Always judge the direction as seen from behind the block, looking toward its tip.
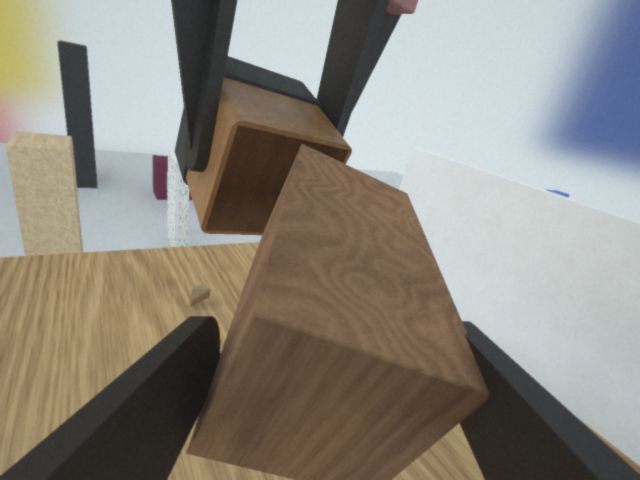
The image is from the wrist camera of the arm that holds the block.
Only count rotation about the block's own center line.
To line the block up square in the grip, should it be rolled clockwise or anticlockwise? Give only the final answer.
anticlockwise
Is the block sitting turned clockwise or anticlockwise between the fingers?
clockwise
